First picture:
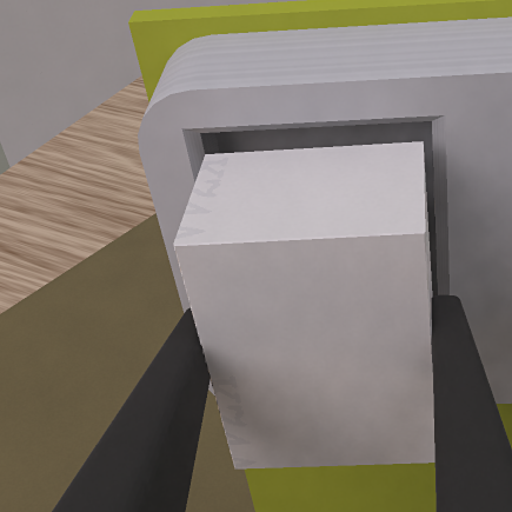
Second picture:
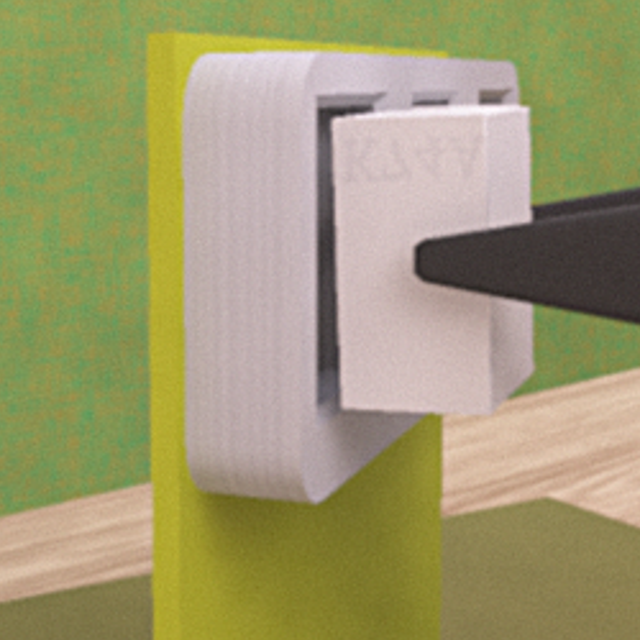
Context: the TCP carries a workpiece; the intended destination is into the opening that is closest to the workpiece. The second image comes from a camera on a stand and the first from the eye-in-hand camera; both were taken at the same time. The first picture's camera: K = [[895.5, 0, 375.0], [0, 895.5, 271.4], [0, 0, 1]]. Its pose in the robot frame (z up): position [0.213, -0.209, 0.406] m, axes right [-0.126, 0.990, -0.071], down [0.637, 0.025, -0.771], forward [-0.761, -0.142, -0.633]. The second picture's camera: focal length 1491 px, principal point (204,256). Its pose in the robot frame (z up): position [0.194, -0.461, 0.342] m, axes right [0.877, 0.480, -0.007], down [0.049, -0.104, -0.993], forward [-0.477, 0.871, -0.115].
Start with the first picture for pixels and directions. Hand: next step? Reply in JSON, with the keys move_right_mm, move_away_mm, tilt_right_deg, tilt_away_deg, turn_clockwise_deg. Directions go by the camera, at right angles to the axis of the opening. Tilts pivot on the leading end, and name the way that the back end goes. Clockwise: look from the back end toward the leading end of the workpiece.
{"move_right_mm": -0.2, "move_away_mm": -0.2, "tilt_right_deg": 1, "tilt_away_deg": 2, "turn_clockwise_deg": 1}
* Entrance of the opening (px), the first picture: (330,256)
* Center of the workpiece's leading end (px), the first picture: (330,265)
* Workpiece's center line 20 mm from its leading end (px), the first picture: (321,348)
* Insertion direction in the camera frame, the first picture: [0.02, -0.64, 0.77]
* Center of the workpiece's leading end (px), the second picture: (367,252)
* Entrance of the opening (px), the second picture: (354,250)
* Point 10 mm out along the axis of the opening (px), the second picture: (414,252)
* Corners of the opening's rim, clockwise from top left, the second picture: (320,107), (384,104), (383,372), (320,414)
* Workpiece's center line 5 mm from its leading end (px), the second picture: (397,252)
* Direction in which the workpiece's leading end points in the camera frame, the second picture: [-0.92, -0.01, 0.39]
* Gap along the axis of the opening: 2.2 mm
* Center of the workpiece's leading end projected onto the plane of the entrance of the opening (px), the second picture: (354,251)
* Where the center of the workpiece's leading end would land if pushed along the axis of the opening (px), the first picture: (331,257)
